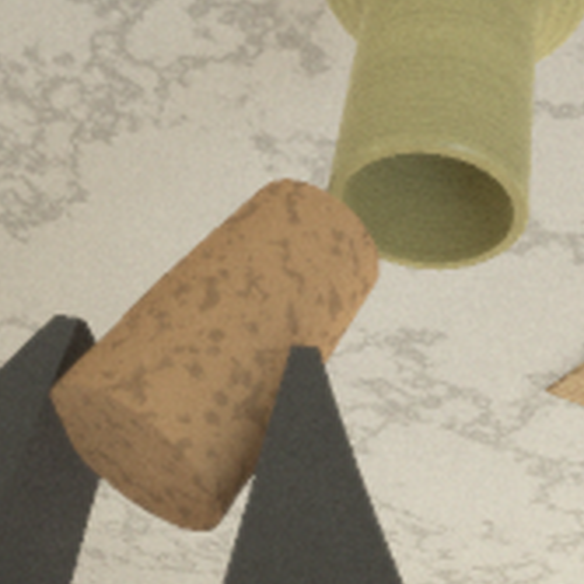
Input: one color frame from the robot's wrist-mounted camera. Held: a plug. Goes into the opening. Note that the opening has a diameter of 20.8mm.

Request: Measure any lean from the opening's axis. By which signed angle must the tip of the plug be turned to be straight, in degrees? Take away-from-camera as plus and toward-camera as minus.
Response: -5°
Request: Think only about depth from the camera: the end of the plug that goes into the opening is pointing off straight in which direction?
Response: Away from the camera
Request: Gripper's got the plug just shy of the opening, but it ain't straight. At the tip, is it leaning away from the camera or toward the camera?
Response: Away
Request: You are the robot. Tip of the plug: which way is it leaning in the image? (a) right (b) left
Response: a
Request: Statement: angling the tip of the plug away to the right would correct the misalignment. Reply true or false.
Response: false
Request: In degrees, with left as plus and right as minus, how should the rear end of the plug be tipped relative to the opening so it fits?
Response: -24°
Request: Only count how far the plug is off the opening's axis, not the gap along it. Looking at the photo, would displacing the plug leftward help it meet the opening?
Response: No
